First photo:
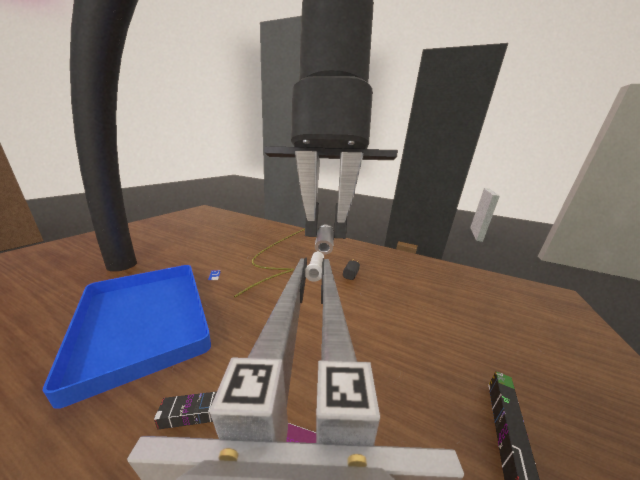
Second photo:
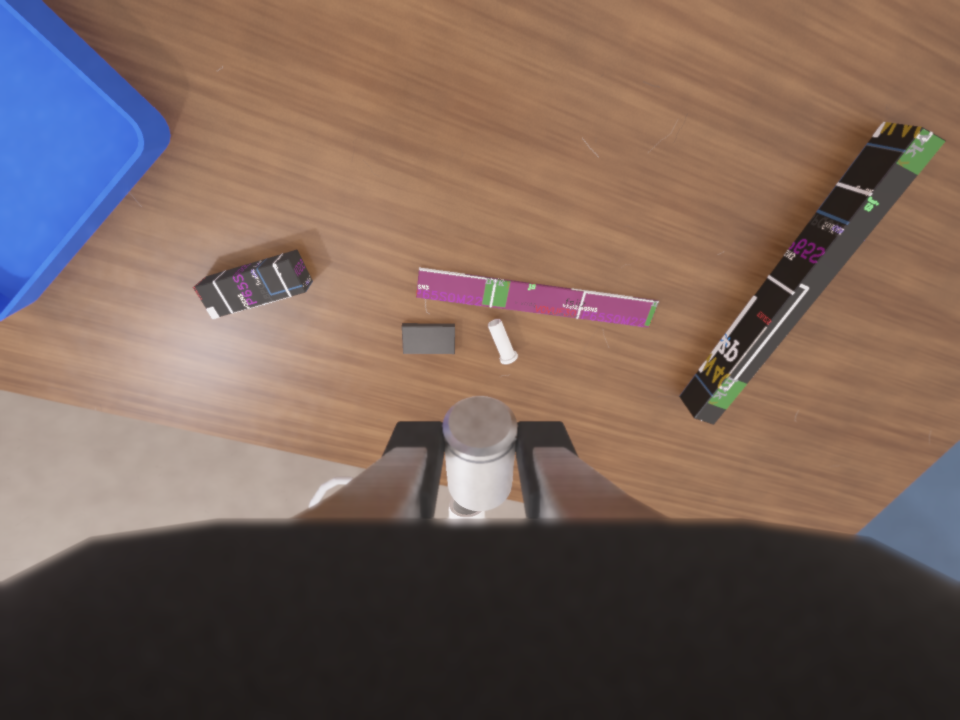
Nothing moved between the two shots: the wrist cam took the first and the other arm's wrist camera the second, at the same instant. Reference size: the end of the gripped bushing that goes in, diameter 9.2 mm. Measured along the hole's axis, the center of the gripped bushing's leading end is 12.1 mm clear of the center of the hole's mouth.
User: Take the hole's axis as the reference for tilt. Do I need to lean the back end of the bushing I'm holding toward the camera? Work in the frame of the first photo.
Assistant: No.
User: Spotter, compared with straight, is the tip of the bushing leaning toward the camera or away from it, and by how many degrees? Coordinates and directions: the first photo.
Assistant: Away from the camera, 20°
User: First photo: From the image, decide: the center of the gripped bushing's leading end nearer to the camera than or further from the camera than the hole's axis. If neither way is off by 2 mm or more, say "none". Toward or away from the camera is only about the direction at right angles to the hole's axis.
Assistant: none
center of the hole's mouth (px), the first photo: [323, 247]
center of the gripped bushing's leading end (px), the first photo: [318, 257]
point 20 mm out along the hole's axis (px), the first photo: [321, 264]
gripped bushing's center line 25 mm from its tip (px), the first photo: [314, 270]
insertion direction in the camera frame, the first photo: [0.10, -0.61, 0.79]
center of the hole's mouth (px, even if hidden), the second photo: [480, 481]
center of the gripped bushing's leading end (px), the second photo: [466, 504]
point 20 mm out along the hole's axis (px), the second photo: [480, 518]
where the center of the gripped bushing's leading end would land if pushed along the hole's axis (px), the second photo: [465, 480]
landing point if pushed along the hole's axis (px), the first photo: [319, 247]
